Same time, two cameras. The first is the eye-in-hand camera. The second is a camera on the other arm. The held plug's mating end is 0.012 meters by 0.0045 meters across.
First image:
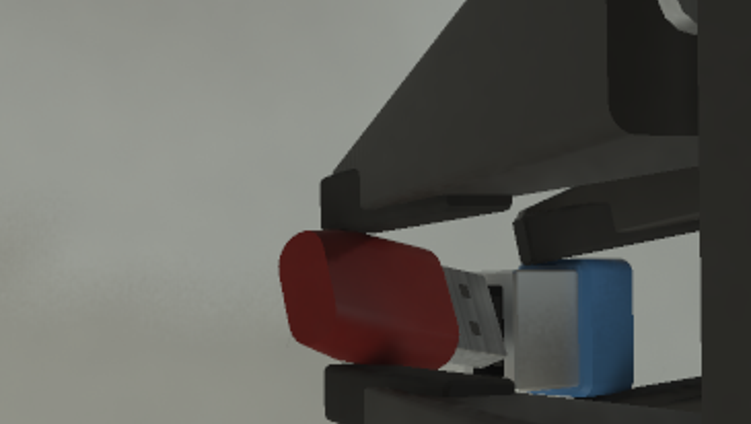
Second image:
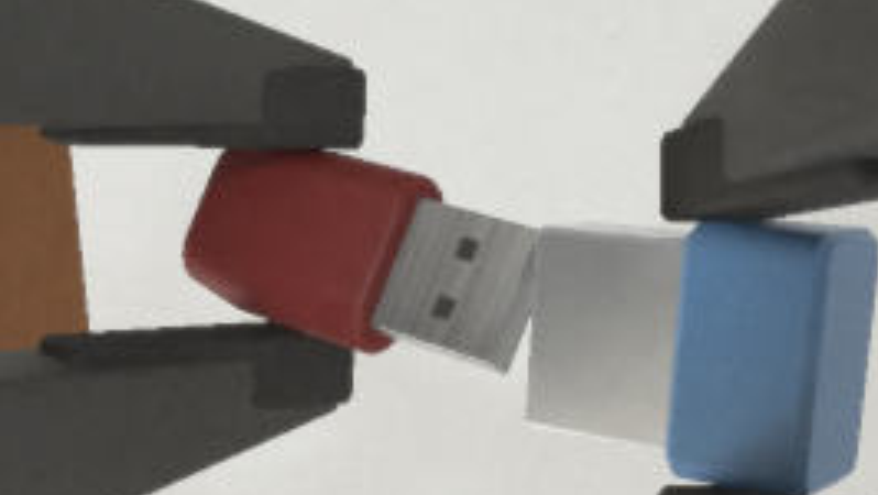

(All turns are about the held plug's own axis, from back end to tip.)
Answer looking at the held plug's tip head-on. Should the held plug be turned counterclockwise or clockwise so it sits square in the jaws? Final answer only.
Counterclockwise
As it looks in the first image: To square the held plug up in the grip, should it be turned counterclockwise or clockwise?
Clockwise
